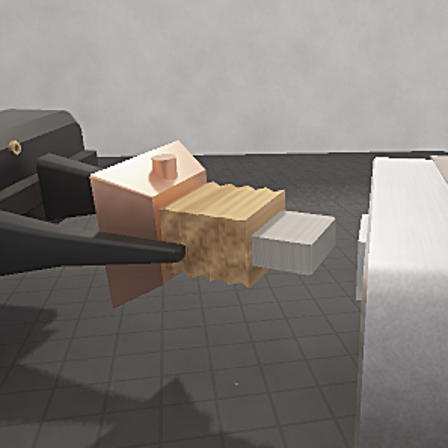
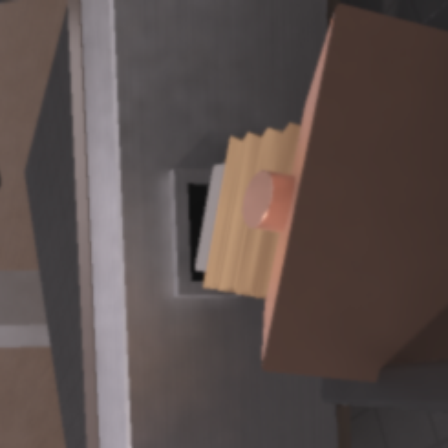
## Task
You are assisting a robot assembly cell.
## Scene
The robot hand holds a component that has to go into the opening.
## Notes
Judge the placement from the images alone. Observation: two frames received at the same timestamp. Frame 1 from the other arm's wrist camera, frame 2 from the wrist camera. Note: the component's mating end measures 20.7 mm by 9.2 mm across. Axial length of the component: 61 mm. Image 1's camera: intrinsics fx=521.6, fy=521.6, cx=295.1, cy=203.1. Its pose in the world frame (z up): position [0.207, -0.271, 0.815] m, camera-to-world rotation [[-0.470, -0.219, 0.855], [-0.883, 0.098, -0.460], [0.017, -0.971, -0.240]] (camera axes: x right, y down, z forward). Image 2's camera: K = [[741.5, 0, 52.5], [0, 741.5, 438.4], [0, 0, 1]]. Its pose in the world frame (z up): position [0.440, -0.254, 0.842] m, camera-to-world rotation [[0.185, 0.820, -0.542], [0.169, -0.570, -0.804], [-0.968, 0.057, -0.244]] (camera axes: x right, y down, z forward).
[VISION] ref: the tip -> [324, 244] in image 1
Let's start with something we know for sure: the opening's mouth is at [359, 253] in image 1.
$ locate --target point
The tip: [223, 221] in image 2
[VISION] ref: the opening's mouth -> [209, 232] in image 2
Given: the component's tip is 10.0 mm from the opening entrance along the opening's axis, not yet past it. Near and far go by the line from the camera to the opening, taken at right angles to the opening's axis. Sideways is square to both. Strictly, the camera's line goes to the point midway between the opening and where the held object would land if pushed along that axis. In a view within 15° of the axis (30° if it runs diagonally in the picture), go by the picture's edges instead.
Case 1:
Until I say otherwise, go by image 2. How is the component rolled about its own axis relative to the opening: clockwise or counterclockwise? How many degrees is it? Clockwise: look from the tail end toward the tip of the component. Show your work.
Across its tip, its midline runs from [214, 270] to [232, 172]
Matched to the opening, that would run from [219, 270] to [226, 171]
So it's rolled about 7° clockwise
So: clockwise, 7°
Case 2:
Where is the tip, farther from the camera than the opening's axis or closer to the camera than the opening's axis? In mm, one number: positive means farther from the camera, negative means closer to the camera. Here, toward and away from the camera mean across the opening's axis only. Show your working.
Image 2: tip at [223, 221], opening at [209, 232]
Image 1: tip at [324, 244], opening at [359, 253]
Let g be the gap along the axis, d the offset away from image 2's camera, and s the offset downward in image 2
s ≈ -0.8 mm
In image 2 it looks 3.3 mm out along the axis: 0.48 g + 0.88 d = 3.3
In image 1 it looks 10.0 mm out along the axis: 1.0 g - 0.02 s = 10.0
Solving: g = 10.0 mm, d = -1.7 mm
So: -1.7
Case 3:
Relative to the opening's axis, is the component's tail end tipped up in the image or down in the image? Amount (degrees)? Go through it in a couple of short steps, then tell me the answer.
Tip at [223, 221]
50 mm back along its center line: [383, 222]
If it were straight, that would be at [388, 135]
The difference has a component of 74.8 px down in the image
At about 7.07 px/mm, that's 74.8 / 7.07 = 10.6 mm
Its tail end leans asin(10.6 / 50) = 12° that way, so its tip points up in the image
So: down, 12°
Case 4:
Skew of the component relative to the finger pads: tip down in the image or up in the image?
up
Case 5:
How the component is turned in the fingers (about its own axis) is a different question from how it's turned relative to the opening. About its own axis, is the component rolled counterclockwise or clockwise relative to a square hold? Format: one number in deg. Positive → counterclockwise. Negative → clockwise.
0
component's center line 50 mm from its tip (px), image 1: [176, 223]
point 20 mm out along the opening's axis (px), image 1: [289, 248]
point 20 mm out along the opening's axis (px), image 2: [256, 209]
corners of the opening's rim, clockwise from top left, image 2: [187, 183], [228, 184], [231, 281], [190, 281]
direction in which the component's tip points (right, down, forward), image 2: [-0.25, -0.27, 0.93]
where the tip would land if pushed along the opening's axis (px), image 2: [201, 232]
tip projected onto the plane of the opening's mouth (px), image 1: [359, 247]
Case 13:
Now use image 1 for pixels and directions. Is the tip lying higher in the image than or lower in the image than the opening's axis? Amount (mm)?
higher, 1.8 mm
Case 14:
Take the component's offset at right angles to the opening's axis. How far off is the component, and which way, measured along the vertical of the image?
1.8 mm toward the top
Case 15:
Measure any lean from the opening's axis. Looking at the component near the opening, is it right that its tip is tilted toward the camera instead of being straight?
Yes
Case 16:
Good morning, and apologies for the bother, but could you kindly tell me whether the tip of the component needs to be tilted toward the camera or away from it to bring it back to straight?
Away
